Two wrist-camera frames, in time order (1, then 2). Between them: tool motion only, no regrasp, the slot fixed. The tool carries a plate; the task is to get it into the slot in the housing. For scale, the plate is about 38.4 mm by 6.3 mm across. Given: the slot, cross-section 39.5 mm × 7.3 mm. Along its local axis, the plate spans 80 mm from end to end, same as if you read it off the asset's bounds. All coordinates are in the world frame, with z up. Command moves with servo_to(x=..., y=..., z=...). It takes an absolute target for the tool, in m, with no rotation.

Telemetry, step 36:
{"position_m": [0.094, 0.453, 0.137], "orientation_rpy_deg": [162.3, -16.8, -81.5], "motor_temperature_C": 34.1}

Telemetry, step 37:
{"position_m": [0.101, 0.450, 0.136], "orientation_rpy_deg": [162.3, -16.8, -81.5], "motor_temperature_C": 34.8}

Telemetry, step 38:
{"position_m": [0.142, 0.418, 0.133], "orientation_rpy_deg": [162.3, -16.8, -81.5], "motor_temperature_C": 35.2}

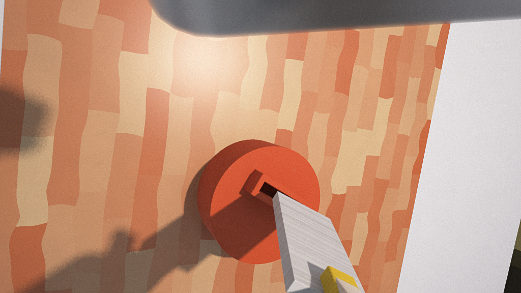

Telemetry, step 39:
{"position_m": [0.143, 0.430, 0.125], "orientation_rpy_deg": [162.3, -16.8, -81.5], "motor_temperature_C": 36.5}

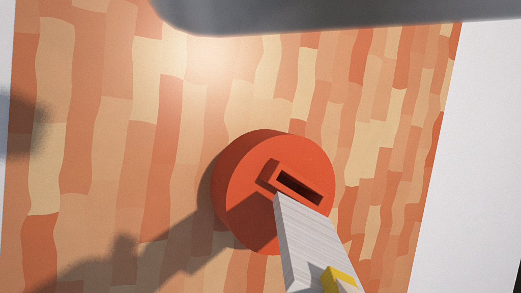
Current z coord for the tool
0.125
